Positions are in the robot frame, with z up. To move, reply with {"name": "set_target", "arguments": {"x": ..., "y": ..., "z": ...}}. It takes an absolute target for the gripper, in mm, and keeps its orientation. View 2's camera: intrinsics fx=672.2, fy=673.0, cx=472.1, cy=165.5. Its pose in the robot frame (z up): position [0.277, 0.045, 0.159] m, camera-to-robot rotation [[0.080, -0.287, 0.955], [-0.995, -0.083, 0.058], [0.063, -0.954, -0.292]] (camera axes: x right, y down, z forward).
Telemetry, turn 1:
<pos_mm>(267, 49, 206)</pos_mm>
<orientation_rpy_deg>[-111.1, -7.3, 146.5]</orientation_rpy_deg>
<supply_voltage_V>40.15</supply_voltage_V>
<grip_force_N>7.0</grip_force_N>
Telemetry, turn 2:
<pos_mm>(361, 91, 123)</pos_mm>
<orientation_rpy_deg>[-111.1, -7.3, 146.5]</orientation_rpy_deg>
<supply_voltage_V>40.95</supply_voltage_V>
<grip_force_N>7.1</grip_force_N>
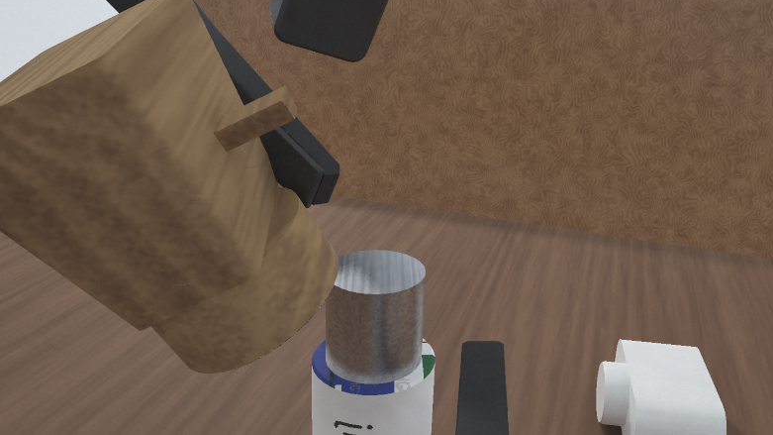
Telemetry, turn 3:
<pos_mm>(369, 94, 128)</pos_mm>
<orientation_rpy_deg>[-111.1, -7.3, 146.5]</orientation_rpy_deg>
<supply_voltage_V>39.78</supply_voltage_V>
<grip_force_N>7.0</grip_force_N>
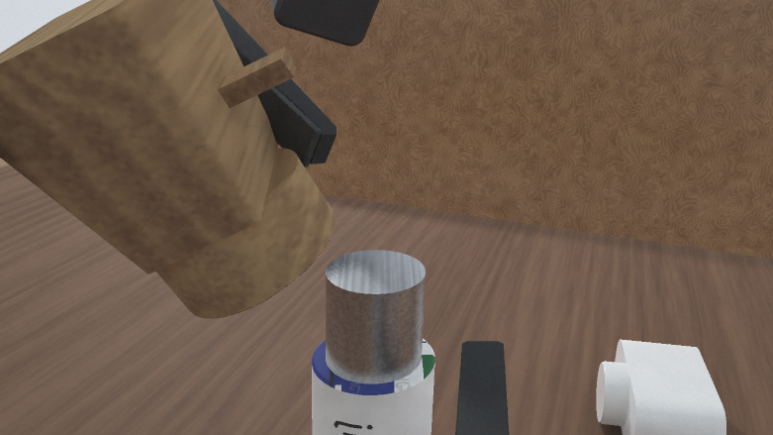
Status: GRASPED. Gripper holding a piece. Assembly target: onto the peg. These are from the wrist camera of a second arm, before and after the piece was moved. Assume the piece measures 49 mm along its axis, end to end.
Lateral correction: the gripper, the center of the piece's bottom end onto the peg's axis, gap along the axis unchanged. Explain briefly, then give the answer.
Now at (369, 94, 128)
Move by (27, -15, 0)
x: 369 + 27 = 396
y: 94 - 15 = 79
z: 128 + 0 = 128
So: {"name": "set_target", "arguments": {"x": 396, "y": 79, "z": 128}}

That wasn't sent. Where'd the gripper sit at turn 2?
(361, 91, 123)
